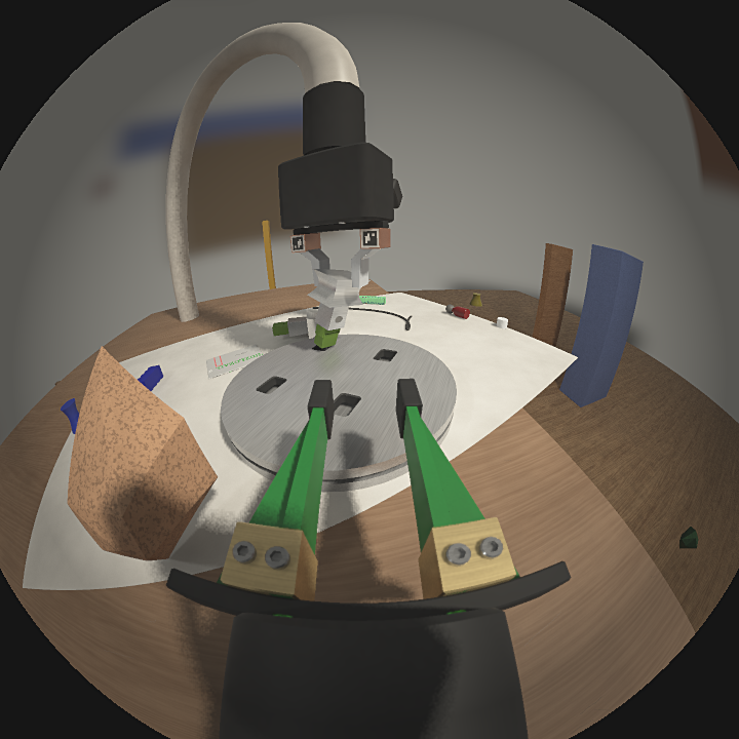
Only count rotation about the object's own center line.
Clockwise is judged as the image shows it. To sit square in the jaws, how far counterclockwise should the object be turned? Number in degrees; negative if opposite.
+14.1
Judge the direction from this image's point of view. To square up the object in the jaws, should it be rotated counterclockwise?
Yes
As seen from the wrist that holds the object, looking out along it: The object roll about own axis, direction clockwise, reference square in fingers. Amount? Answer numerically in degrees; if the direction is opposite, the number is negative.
+14.1
